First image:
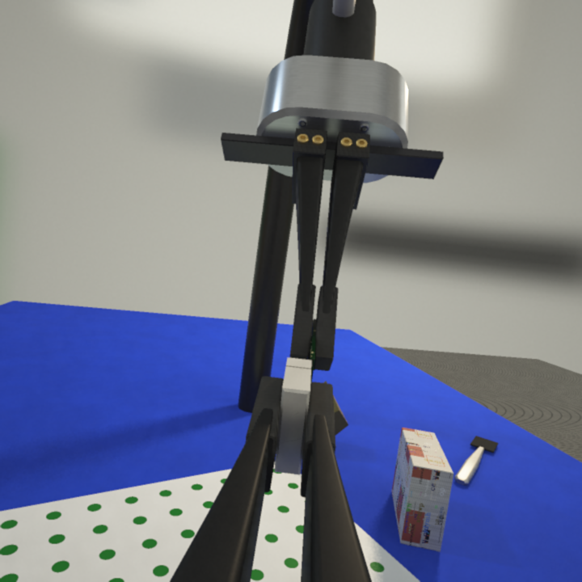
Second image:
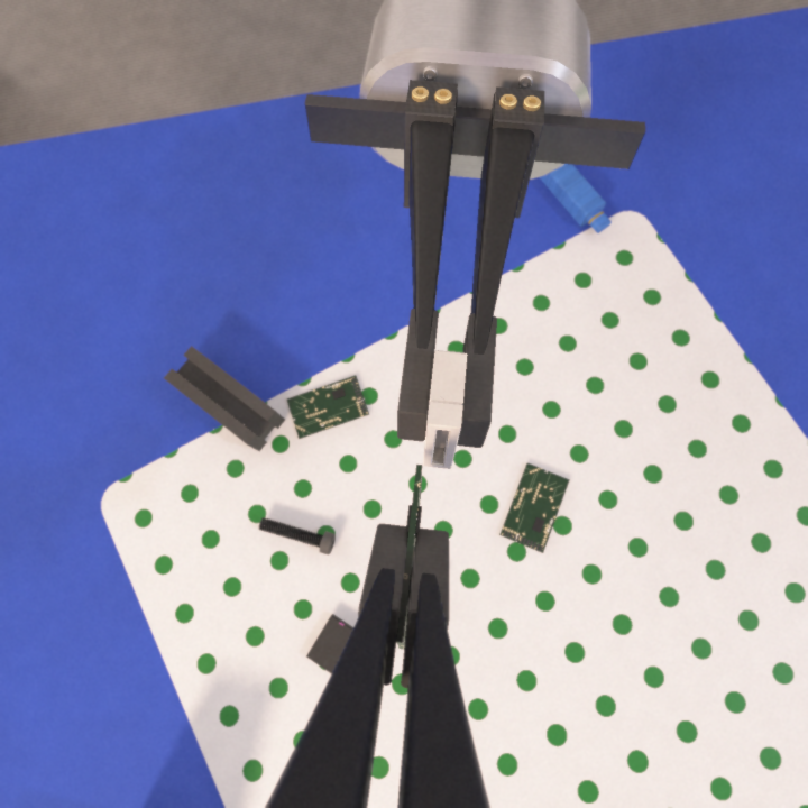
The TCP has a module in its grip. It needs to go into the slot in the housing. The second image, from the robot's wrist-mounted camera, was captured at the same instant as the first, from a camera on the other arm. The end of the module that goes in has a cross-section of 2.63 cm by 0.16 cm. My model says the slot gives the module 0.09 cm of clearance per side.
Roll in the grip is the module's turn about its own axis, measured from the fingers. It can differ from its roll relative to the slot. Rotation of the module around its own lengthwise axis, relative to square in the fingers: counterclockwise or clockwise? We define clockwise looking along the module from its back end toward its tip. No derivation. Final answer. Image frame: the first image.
counterclockwise

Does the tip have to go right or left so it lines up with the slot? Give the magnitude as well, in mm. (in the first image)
left, 5.2 mm

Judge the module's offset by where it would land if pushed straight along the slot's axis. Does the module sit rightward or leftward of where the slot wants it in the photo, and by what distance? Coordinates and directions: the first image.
Rightward, 5.2 mm

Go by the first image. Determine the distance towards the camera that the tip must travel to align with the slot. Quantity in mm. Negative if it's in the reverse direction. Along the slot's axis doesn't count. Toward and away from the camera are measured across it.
+0.6
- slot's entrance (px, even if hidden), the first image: (295, 397)
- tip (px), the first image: (309, 387)
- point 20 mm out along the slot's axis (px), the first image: (298, 373)
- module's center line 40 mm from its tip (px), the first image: (311, 346)
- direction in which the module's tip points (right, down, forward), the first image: [-0.07, 0.30, -0.95]
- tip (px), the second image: (419, 479)
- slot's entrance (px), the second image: (440, 449)
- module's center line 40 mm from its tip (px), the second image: (403, 624)
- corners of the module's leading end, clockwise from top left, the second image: (416, 463), (422, 464), (421, 493), (416, 492)
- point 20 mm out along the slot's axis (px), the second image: (433, 515)
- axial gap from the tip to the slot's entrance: 9.9 mm
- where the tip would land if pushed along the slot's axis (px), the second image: (422, 447)
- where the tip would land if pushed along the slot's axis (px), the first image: (308, 399)

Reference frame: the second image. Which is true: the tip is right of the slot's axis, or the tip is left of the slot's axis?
left

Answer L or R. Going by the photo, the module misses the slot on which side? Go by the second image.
L
